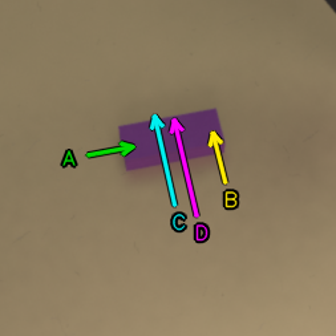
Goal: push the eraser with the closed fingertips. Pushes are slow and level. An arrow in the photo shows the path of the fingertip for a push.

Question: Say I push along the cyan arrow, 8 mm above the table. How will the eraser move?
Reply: It slides, and turns clockwise by about 55° (seen from above).

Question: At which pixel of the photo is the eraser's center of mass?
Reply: (171, 139)

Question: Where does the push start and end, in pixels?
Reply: From (174, 204) to (154, 116)
